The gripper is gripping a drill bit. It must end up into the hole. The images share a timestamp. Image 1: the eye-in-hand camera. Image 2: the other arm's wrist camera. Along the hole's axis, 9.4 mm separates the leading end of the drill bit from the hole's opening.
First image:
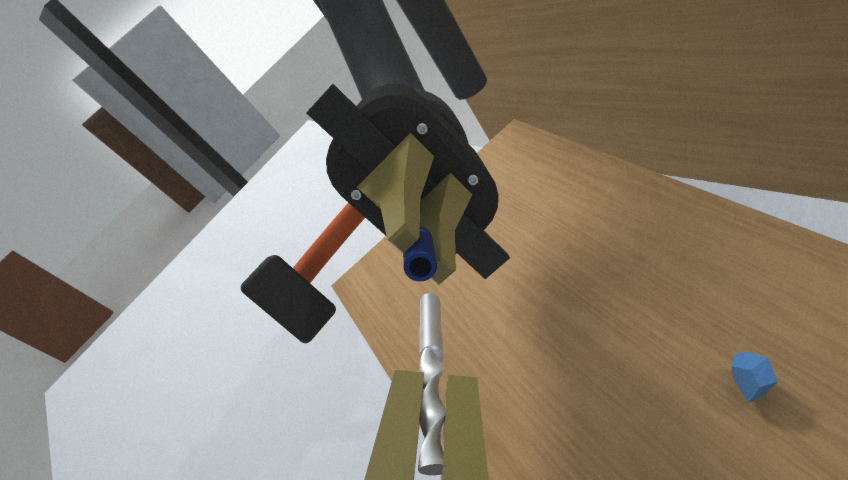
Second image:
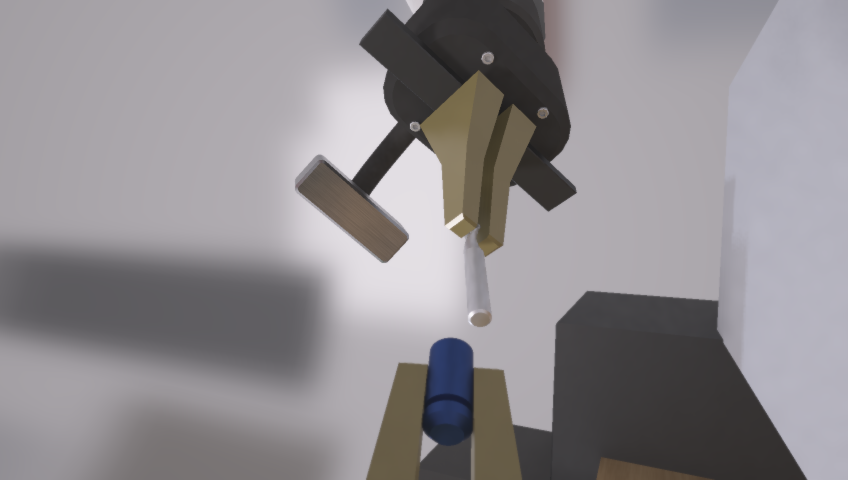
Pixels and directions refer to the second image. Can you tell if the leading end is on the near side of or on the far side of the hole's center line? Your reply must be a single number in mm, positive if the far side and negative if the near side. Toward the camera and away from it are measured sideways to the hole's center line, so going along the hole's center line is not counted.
-2.9
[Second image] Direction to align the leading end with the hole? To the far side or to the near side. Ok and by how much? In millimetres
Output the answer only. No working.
2.9 mm to the far side
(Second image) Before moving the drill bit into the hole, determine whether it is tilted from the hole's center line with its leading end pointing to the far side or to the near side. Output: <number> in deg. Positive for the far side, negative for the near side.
1
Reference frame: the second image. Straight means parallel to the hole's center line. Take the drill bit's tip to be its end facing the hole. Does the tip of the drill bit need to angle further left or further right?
Further left
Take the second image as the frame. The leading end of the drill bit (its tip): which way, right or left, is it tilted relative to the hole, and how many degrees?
Right, 3°
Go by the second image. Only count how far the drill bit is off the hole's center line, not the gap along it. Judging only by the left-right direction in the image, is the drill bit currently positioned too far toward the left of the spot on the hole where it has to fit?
No
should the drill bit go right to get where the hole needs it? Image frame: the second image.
no
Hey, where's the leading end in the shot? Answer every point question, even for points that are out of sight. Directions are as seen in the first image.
(430, 301)
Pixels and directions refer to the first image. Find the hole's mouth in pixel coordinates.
(420, 267)
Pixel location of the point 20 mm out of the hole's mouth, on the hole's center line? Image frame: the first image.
(423, 298)
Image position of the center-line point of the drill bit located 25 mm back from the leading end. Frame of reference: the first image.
(431, 345)
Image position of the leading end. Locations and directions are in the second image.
(480, 319)
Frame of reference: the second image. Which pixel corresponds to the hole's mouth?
(451, 352)
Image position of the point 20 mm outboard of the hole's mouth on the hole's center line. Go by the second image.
(454, 302)
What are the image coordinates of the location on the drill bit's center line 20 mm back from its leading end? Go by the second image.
(475, 273)
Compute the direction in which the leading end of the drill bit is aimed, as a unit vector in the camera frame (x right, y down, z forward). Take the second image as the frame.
[-0.03, 0.54, -0.84]
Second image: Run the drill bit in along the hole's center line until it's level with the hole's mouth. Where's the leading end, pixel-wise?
(480, 345)
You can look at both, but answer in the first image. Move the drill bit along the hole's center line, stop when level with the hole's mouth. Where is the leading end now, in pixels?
(428, 286)
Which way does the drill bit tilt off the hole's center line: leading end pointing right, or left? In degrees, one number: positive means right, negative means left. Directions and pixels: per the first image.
3
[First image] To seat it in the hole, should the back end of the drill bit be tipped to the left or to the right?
right
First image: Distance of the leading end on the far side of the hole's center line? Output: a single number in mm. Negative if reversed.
7.4
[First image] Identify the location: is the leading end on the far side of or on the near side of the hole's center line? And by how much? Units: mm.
7.4 mm to the far side
